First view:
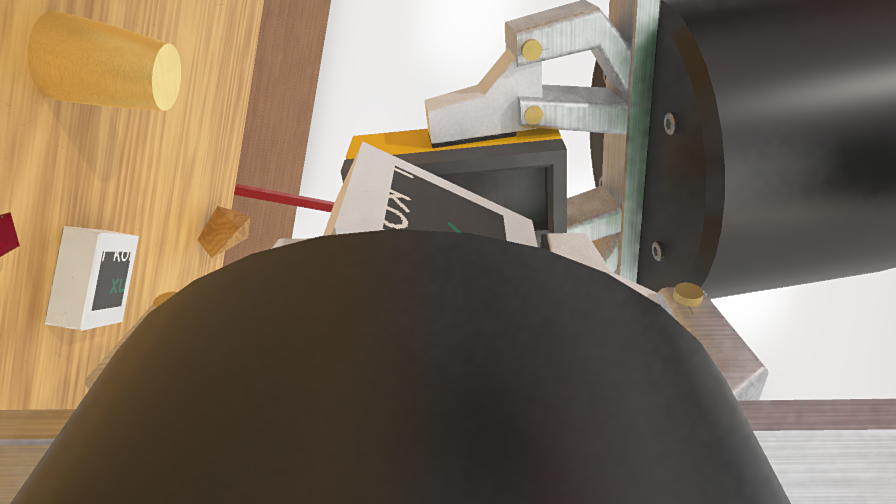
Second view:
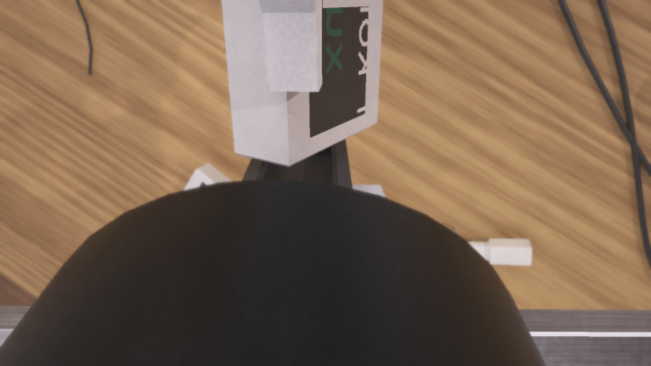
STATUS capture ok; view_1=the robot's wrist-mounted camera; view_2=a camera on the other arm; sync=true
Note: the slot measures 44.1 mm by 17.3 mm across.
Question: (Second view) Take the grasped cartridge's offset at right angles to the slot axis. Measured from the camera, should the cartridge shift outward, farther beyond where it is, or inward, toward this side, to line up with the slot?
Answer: Inward
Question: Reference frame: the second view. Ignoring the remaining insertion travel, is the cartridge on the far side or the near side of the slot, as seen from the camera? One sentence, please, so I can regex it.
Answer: It is on the far side.
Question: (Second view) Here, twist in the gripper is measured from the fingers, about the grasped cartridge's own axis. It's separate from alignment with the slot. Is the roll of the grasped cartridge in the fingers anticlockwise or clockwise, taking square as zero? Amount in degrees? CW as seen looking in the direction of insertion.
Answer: 29 degrees clockwise
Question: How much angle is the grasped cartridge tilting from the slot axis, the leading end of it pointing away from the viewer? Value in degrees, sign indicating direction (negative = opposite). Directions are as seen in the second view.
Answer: -1
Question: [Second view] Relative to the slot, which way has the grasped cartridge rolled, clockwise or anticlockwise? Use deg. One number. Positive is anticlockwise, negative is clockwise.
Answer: -33
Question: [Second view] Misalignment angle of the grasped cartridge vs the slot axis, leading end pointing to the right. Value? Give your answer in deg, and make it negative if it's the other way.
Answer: 1
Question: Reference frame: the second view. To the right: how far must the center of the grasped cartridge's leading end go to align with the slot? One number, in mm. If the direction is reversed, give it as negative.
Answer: -4
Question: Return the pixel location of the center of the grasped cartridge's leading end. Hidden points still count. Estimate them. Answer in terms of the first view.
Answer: (434, 208)
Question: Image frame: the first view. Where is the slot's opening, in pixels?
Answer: (457, 209)
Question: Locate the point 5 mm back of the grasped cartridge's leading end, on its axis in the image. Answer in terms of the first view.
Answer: (434, 219)
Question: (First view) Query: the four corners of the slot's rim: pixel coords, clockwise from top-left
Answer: (362, 186), (548, 169), (548, 232), (374, 247)
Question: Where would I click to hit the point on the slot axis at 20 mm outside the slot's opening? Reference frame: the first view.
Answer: (459, 254)
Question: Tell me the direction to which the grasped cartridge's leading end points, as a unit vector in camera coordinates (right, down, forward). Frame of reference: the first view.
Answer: [0.01, -0.55, 0.84]
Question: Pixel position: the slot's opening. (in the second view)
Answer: (299, 163)
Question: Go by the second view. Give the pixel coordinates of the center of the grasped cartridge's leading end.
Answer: (313, 138)
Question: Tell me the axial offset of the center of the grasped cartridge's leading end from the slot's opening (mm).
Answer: 5
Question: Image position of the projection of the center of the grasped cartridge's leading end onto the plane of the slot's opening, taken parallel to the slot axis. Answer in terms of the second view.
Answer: (313, 156)
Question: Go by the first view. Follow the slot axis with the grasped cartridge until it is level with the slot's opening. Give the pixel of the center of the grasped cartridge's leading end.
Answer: (435, 198)
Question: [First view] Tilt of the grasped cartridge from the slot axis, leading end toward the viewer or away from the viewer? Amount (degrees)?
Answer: 1 degree toward
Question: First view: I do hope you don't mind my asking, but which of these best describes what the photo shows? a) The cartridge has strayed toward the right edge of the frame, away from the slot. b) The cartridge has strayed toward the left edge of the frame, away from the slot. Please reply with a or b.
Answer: b
